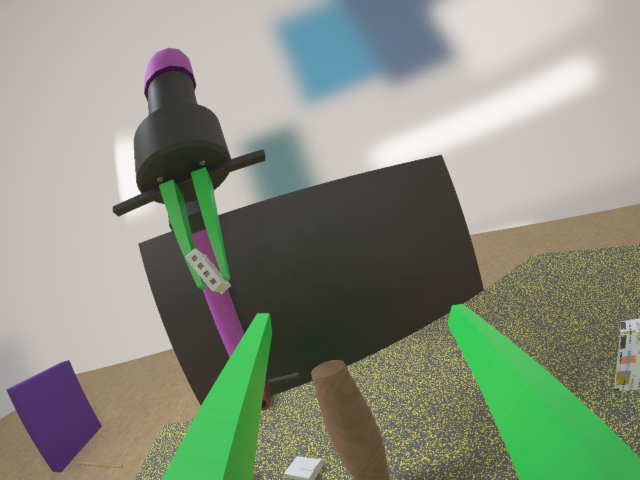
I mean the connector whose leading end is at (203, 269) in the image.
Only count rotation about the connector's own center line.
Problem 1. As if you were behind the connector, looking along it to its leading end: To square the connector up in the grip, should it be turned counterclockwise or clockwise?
counterclockwise
